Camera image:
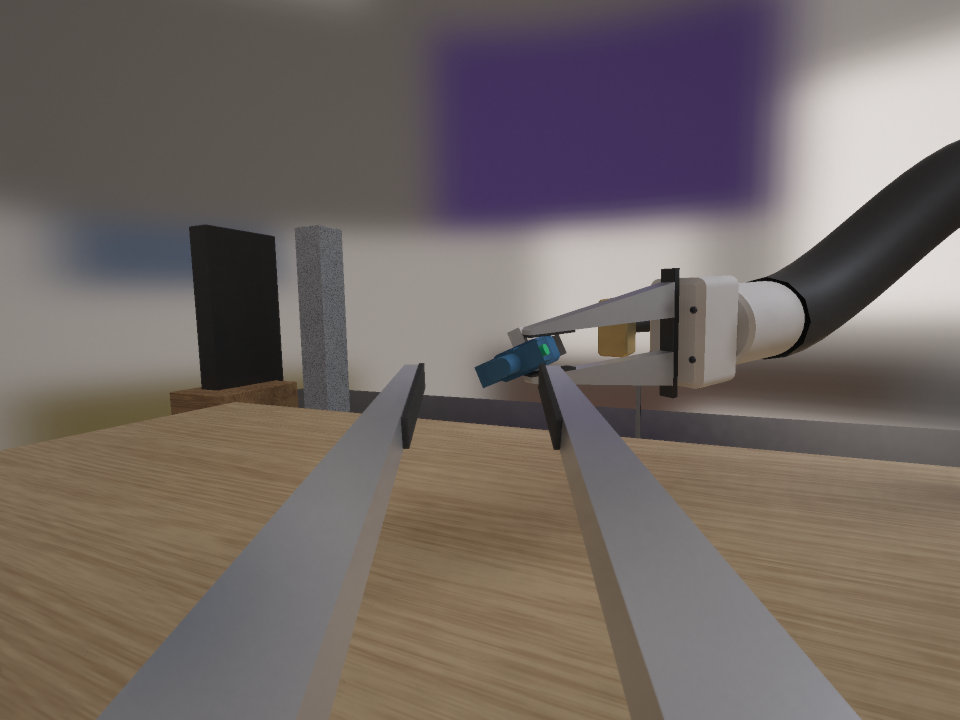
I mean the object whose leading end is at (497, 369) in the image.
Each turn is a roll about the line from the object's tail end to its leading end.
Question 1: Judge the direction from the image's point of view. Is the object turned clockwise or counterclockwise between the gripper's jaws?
counterclockwise
